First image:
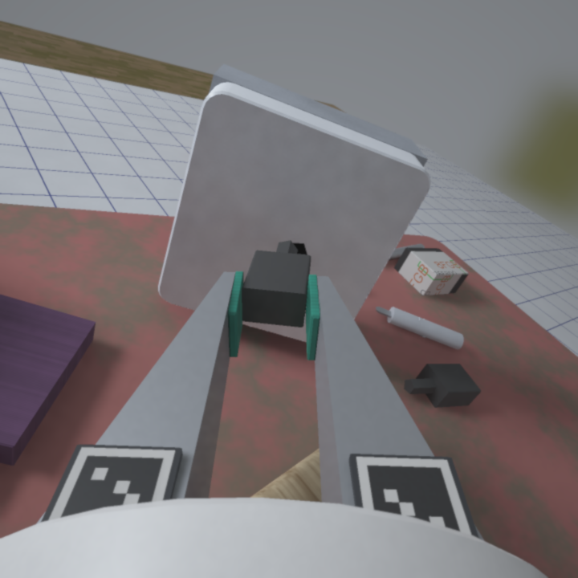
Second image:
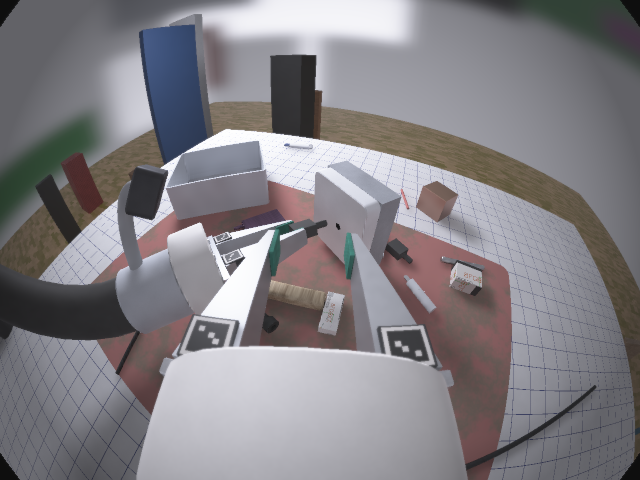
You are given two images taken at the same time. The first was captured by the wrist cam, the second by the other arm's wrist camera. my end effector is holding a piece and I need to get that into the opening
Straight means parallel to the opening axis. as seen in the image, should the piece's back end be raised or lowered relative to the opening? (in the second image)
it should be lowered.
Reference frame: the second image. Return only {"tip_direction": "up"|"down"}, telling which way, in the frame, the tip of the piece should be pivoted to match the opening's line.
{"tip_direction": "up"}
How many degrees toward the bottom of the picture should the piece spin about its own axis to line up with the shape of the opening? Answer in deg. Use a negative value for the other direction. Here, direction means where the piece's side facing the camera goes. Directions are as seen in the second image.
17
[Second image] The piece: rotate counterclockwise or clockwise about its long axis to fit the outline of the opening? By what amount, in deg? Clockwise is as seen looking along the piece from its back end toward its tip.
Clockwise, 17°
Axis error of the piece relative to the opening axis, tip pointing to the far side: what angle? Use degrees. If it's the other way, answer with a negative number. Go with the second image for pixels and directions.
-4
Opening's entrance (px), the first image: [296, 251]
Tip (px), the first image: [287, 248]
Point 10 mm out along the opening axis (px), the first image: [297, 264]
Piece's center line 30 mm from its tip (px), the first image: [276, 293]
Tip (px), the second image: [326, 222]
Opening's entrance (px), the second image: [338, 226]
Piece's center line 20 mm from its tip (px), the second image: [308, 228]
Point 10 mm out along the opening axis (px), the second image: [330, 229]
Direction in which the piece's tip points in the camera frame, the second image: [0.89, -0.30, 0.35]
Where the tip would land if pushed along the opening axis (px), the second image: [335, 219]
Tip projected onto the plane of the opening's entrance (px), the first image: [287, 233]
